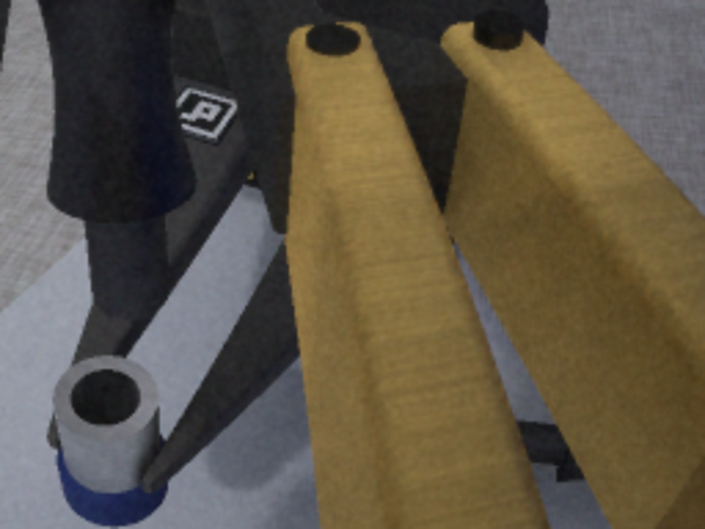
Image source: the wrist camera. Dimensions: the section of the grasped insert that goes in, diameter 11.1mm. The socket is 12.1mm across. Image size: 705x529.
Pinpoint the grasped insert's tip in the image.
(130, 297)
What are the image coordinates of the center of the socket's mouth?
(105, 397)
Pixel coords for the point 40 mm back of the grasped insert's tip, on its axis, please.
(110, 37)
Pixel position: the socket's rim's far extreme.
(103, 369)
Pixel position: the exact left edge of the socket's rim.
(70, 399)
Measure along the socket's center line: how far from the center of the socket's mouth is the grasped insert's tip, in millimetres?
30.8 mm
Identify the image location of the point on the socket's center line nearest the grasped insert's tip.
(93, 284)
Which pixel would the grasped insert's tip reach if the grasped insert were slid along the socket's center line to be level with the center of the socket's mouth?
(138, 409)
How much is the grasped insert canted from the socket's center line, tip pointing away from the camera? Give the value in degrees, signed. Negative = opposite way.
-14
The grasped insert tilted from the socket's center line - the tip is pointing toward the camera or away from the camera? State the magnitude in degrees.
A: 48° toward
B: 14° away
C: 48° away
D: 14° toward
D
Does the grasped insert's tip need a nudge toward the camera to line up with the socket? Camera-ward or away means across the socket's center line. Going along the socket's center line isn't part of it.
No
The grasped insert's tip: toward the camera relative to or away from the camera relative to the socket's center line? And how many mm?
Toward, 3.1 mm
